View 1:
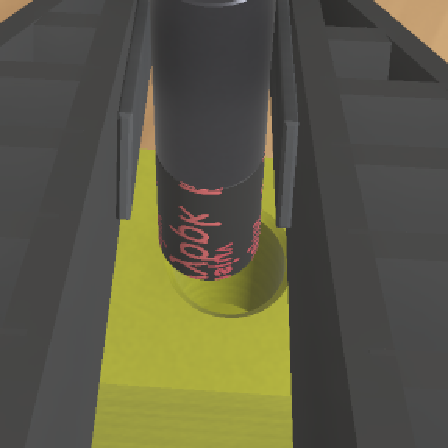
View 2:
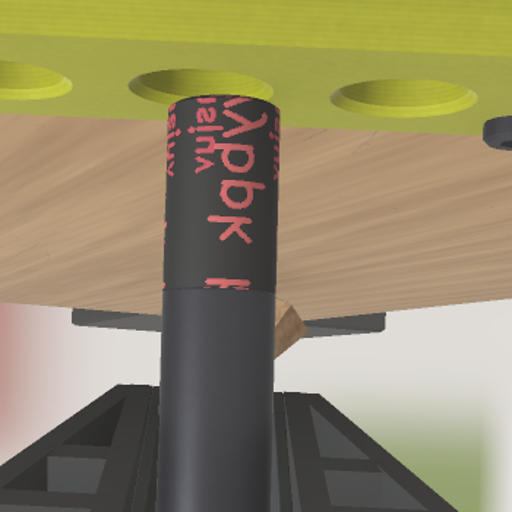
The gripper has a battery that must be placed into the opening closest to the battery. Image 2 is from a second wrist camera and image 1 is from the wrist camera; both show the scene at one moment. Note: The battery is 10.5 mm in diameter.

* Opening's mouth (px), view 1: [229, 257]
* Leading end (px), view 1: [208, 236]
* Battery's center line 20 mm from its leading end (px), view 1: [210, 125]
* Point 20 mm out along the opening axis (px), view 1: [237, 149]
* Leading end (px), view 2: [224, 107]
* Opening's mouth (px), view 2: [200, 90]
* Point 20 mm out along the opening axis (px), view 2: [190, 306]
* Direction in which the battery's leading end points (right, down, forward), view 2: [0.03, -1.00, 0.07]
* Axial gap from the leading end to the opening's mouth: 1 mm
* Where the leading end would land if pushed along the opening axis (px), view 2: [224, 95]
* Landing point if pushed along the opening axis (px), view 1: [208, 241]

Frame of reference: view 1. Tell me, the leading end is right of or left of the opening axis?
Left

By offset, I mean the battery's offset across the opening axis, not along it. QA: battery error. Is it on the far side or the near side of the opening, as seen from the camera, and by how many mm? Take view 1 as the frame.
Far side, 2 mm

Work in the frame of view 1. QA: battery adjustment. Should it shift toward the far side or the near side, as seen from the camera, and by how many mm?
Near side, 2 mm
